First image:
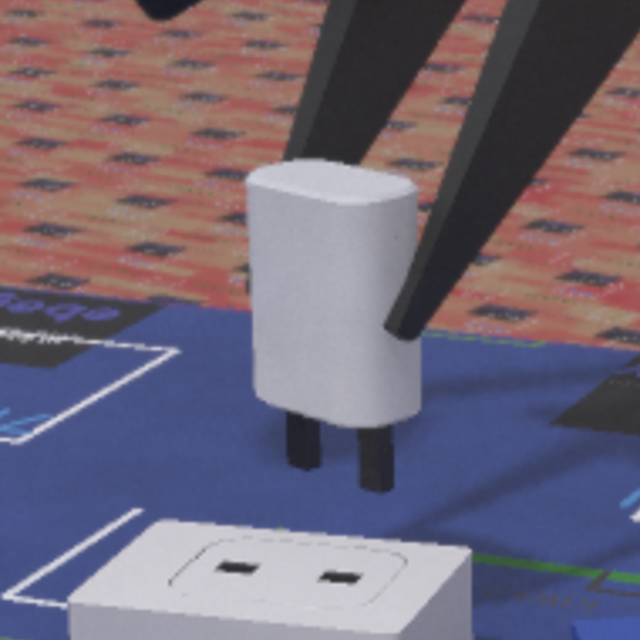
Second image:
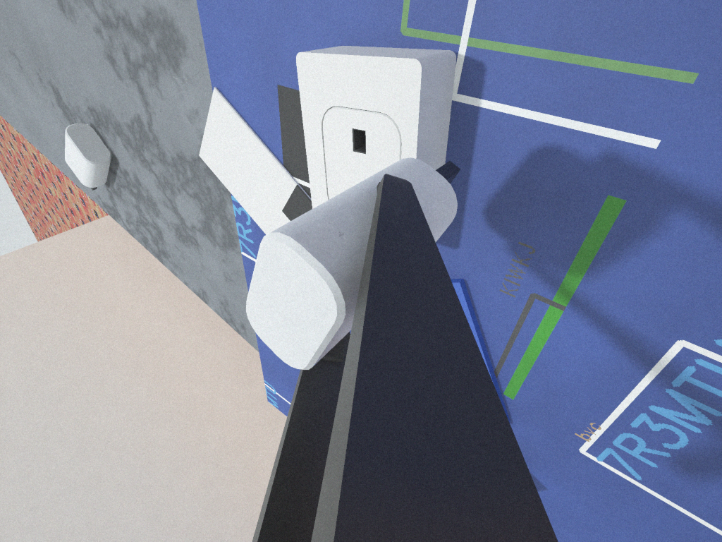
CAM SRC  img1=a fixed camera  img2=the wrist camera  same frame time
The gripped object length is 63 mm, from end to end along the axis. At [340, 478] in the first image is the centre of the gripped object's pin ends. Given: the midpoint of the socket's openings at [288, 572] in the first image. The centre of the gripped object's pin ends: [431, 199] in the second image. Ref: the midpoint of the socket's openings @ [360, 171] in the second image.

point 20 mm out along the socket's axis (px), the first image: [284, 477]
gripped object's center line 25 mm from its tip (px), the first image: [336, 362]
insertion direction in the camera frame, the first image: [0.03, 0.91, 0.41]
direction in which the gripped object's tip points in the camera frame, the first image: [0.03, 0.91, 0.41]
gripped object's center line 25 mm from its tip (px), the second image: [387, 233]
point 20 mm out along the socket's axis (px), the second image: [324, 189]
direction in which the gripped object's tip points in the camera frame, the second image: [0.59, -0.48, 0.65]
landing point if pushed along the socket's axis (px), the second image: [443, 190]
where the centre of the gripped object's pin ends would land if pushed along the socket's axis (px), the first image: [341, 517]

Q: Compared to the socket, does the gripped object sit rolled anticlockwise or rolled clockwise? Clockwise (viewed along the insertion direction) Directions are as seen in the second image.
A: clockwise

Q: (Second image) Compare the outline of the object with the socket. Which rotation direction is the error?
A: Clockwise

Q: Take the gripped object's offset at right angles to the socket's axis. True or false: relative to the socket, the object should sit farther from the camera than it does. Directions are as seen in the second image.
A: True

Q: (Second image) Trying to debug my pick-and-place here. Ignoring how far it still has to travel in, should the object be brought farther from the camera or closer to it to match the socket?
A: Farther

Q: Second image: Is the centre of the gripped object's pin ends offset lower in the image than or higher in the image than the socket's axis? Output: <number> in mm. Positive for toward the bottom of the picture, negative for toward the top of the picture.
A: 21

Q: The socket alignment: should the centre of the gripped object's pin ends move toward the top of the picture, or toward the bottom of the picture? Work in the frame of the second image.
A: up

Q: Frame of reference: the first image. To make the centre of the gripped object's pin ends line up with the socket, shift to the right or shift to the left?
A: left
